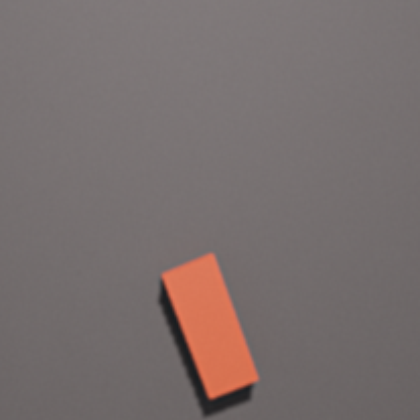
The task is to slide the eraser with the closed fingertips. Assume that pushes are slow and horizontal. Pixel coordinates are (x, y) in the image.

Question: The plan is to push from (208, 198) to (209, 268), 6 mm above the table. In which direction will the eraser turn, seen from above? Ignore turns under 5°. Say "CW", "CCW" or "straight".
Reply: straight
